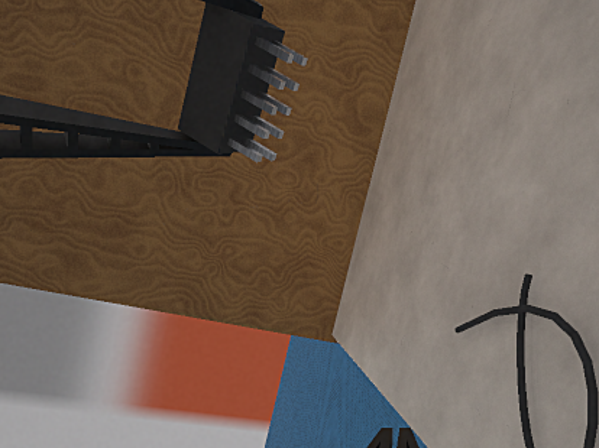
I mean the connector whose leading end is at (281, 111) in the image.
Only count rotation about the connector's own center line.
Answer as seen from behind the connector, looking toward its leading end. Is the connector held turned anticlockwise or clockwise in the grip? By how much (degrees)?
5 degrees anticlockwise
